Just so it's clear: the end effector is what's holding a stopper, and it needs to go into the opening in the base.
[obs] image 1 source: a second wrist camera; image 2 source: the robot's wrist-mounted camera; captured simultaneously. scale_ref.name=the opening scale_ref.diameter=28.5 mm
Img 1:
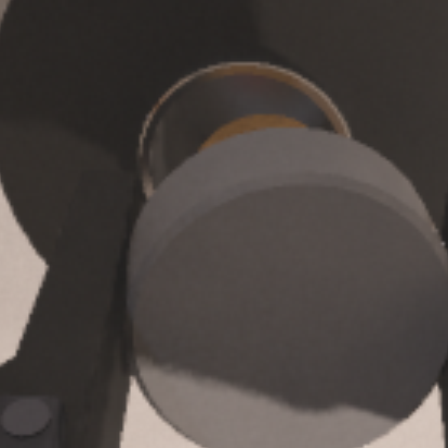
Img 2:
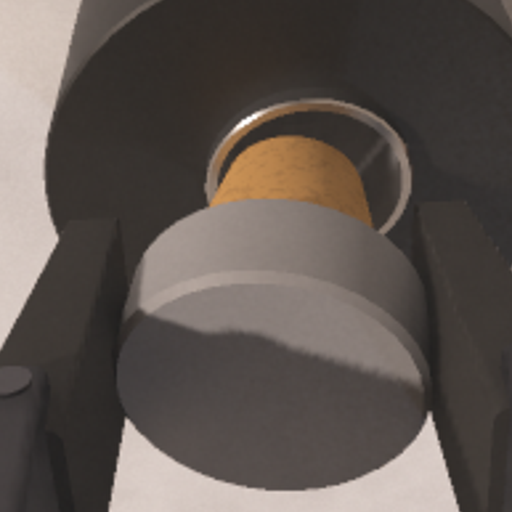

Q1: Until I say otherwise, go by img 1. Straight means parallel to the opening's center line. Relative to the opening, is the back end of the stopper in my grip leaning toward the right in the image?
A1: Yes

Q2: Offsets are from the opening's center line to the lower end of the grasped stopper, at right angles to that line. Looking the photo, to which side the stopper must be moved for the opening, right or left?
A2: Left

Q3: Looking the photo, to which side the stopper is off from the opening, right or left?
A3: Right

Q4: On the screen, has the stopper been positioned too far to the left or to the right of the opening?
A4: It has been positioned too far to the right.

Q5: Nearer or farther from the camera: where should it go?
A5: nearer

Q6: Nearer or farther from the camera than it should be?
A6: farther

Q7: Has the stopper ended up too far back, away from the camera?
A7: Yes
